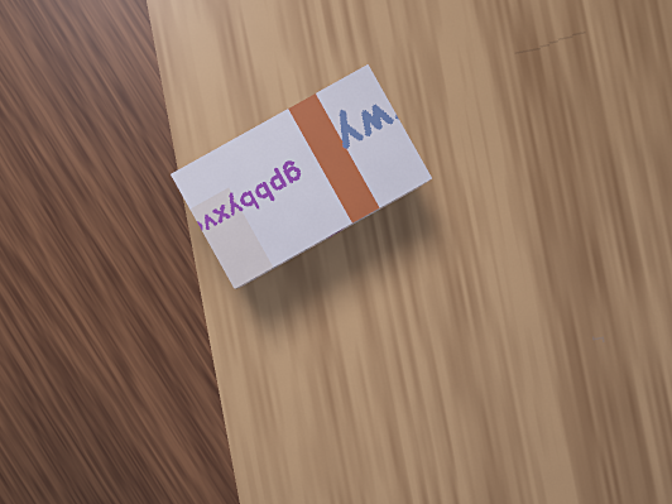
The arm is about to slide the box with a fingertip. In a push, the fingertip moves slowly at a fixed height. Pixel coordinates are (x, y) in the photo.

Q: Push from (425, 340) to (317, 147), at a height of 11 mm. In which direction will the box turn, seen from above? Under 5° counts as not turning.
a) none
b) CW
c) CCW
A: c
